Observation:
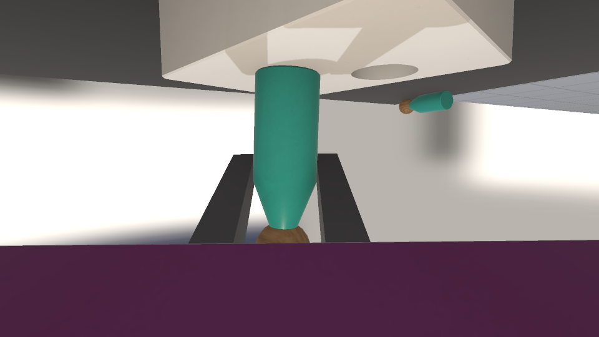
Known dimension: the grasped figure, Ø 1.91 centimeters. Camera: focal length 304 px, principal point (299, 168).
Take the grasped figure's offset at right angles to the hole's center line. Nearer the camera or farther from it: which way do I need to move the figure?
Farther from it.
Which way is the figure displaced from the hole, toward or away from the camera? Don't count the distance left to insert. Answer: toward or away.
toward
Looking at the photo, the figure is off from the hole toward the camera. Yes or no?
Yes
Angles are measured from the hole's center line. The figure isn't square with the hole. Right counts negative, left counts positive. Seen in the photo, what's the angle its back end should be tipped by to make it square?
-2°
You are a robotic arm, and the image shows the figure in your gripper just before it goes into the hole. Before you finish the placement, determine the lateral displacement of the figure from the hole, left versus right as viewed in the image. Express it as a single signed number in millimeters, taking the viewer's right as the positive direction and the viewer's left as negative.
-28.5 mm
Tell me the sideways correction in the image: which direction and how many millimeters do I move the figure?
Right, 28.5 mm
